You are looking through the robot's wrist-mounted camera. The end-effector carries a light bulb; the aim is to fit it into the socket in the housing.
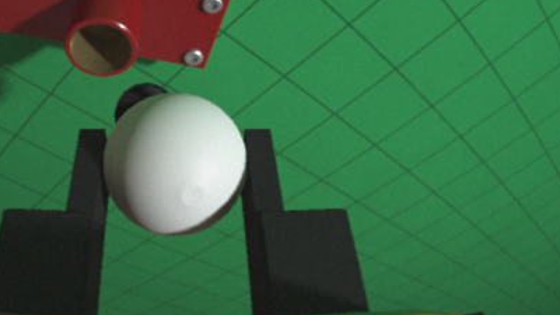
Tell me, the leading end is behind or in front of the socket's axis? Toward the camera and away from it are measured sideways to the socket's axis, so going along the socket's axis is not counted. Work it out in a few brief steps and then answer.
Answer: Leading end at x=145, y=113, socket at x=100, y=49
Gap along the axis ≈ 18.1 mm
Pushed straight in, it lands at x=148, y=68
Its miss has a component of 12.9 px away from the viewer
Scale that way ≈ 2.72 px/mm
Offset = 12.9 / 2.72 = 4.7 mm
Answer: Behind

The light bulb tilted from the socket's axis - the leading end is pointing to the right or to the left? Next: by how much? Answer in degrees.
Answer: Left, 8°

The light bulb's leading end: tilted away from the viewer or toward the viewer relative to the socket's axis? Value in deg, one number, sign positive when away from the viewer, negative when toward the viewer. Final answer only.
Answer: 29
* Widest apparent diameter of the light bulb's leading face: 59 px
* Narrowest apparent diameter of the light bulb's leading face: 55 px
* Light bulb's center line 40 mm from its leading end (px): x=180, y=174
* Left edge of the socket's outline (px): x=69, y=46
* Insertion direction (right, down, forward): [0.00, -0.70, 0.72]
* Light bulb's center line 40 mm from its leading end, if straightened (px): x=138, y=248
